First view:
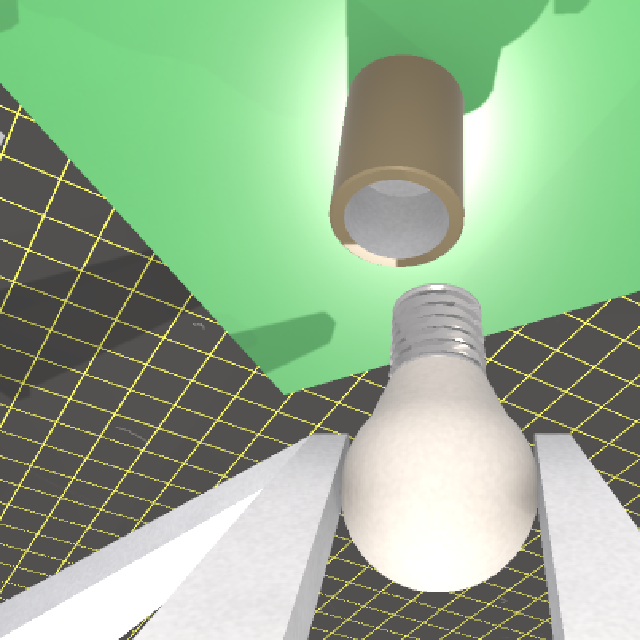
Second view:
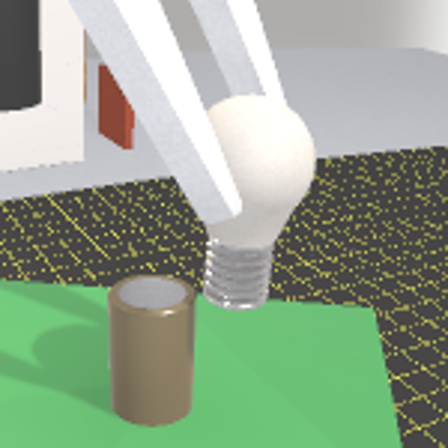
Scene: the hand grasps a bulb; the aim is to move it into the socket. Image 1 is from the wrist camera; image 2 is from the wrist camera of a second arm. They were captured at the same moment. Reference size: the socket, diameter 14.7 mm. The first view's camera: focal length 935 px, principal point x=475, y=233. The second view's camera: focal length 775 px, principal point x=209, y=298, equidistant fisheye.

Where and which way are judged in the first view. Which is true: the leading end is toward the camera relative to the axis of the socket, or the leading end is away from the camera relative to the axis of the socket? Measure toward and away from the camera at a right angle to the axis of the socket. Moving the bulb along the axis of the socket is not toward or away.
away

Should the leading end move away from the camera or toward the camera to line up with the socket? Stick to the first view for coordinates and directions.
toward

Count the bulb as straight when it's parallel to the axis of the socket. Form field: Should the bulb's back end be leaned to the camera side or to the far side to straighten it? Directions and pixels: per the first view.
The back end should be leaned 2° to the camera side.

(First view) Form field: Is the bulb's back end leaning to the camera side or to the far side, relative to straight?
The back end leans 2° to the far side.

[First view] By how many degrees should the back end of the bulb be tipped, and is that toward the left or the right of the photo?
2°, toward the left.

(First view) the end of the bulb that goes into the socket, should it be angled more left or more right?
right

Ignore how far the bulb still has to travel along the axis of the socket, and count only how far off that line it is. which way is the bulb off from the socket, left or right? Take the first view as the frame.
right

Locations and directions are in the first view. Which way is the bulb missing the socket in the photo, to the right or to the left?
It's missing it to the right.

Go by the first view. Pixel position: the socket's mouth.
x=396, y=220

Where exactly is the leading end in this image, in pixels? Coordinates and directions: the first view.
x=436, y=311

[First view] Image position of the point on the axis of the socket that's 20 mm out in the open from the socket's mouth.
x=388, y=326

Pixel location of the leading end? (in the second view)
x=234, y=296

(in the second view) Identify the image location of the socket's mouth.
x=152, y=292

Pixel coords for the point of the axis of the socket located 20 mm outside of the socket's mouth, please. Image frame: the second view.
x=153, y=204

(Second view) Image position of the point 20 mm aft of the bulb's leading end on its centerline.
x=244, y=206

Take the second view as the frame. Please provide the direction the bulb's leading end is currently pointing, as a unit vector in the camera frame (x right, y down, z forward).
[-0.09, 0.89, 0.44]

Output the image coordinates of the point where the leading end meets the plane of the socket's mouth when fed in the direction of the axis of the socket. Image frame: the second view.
x=234, y=302

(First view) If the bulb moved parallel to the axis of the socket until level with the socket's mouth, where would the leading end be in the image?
x=437, y=304

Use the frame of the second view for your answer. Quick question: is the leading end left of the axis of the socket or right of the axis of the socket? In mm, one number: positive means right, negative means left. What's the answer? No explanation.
+17.5

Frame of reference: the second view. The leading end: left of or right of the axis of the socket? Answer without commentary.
right

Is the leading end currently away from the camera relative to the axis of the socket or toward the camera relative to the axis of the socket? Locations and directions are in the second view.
toward

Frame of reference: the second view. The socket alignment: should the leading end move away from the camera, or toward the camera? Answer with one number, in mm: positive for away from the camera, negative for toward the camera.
+3.5
